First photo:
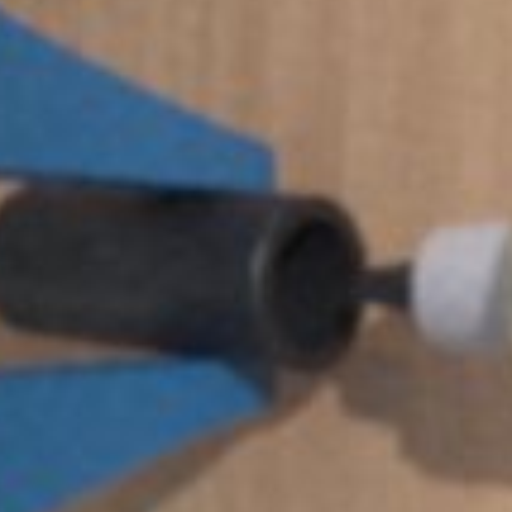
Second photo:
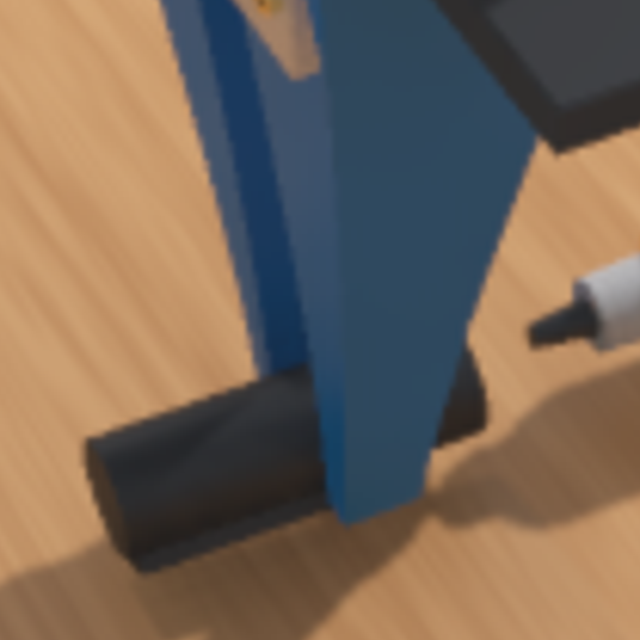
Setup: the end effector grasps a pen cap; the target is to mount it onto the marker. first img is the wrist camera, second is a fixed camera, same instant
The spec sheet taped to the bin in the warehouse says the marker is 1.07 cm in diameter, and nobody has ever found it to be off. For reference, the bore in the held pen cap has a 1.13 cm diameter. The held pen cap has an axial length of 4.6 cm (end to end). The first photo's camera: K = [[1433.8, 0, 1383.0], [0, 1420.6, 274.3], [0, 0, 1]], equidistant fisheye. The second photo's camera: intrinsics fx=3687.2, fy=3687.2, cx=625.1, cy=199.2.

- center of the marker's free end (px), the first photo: (376, 286)
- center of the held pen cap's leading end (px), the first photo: (316, 284)
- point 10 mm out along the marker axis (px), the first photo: (292, 284)
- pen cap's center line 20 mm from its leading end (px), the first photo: (176, 272)
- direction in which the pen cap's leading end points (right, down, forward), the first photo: [1.00, 0.05, -0.04]
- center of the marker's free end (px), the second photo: (531, 337)
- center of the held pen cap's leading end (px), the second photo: (464, 373)
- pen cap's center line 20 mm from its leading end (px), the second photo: (311, 427)
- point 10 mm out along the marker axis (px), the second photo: (457, 363)
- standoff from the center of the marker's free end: 9 mm
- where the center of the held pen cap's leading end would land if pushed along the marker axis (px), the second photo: (530, 349)
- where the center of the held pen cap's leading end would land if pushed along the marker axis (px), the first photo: (392, 286)
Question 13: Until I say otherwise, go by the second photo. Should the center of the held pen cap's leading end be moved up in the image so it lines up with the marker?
yes
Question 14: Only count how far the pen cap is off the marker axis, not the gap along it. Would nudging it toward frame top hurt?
No
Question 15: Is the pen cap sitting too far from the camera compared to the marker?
Yes
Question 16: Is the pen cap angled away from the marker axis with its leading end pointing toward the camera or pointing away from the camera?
toward
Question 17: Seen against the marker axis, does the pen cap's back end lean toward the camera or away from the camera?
away
